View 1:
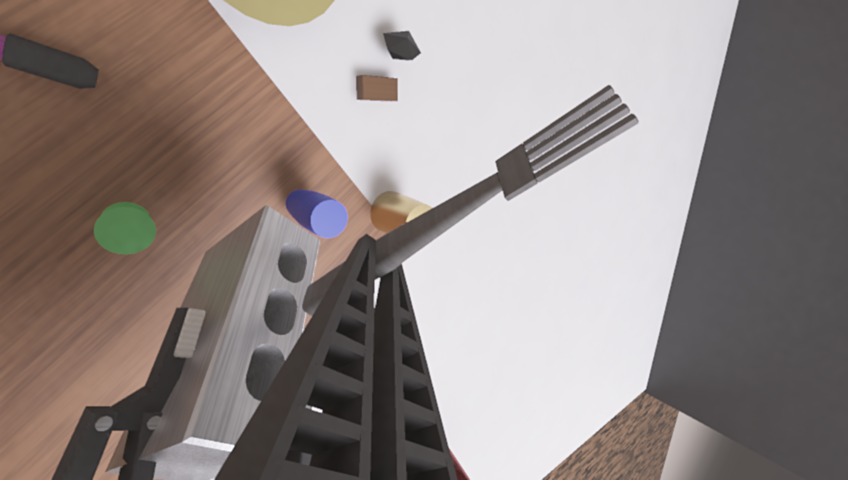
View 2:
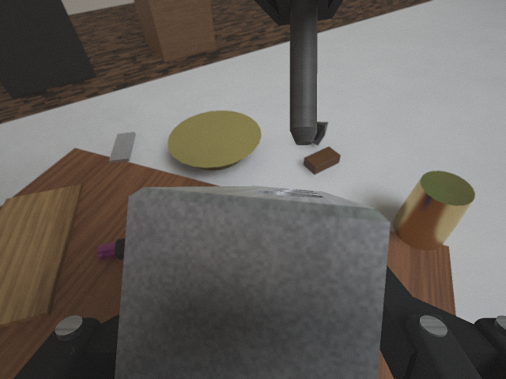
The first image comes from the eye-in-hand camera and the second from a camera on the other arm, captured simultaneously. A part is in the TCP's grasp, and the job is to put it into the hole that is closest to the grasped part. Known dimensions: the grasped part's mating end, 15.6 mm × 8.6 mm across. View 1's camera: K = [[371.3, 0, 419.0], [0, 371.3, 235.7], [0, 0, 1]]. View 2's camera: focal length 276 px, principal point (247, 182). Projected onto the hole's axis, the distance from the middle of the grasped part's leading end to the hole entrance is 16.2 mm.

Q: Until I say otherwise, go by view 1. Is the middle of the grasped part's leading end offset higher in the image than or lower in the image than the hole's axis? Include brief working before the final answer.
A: Leading end at (307, 303), hole at (281, 310)
Gap along the axis ≈ 16.2 mm
Pushed straight in, it lands at (284, 315)
Its miss has a component of 6.2 px toward the bottom of the picture
Scale that way ≈ 2.18 px/mm
Offset = 6.2 / 2.18 = 2.8 mm
=> lower
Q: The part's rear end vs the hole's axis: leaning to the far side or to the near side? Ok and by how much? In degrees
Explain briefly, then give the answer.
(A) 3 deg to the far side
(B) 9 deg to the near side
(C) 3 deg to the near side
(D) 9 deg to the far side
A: Leading end at (307, 303)
50 mm back along its center line: (387, 252)
If it were straight, that would be at (394, 256)
The difference has a component of 4.0 px to the near side
At about 1.35 px/mm, that's 4.0 / 1.35 = 3.0 mm
Its rear end leans asin(3.0 / 50) = 3° that way, so its leading end points to the far side
=> C
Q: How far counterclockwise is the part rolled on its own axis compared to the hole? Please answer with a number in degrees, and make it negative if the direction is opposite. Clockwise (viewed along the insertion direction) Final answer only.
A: -2
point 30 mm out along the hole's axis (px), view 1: (325, 285)
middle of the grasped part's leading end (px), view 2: (303, 143)
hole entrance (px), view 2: (292, 191)
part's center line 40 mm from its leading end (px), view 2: (304, 23)
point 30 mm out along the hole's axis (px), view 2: (299, 103)
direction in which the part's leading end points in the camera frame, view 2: [0.00, 1.00, 0.00]
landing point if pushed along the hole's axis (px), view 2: (299, 192)
